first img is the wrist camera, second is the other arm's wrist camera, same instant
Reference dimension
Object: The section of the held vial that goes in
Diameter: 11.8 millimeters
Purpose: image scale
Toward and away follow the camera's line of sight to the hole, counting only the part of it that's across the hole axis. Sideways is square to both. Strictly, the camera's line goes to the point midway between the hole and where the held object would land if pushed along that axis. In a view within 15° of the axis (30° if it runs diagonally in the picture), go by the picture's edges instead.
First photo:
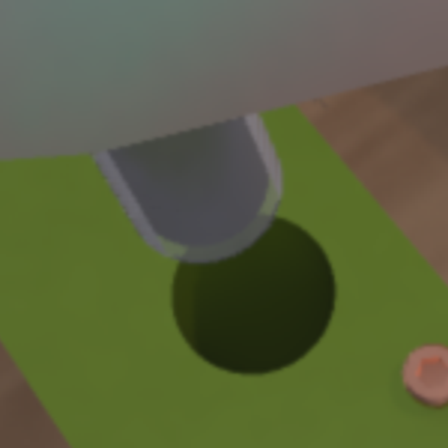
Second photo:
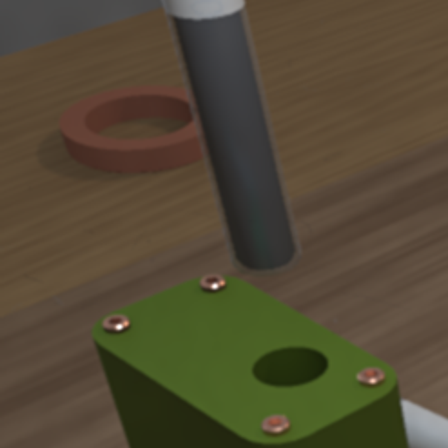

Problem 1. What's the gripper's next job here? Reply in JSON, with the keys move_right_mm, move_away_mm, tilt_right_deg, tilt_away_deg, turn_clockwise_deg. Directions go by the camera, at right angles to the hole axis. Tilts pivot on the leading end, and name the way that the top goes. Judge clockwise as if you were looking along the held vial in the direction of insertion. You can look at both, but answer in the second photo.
{"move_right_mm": -0.2, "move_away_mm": -0.2, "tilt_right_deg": 1, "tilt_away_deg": -2, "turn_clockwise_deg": 0}
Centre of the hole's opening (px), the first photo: (252, 292)
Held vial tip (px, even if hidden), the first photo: (205, 191)
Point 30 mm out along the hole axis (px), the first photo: (182, 150)
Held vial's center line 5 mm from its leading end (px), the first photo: (191, 163)
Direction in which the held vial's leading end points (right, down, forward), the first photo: [0.28, 0.55, 0.79]
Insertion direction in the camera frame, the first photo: [0.26, 0.53, 0.81]
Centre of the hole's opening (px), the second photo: (290, 366)
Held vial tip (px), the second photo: (267, 261)
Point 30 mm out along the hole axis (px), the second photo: (257, 220)
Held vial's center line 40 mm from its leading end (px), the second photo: (212, 35)
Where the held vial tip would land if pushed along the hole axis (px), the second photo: (291, 366)
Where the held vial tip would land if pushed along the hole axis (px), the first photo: (254, 290)
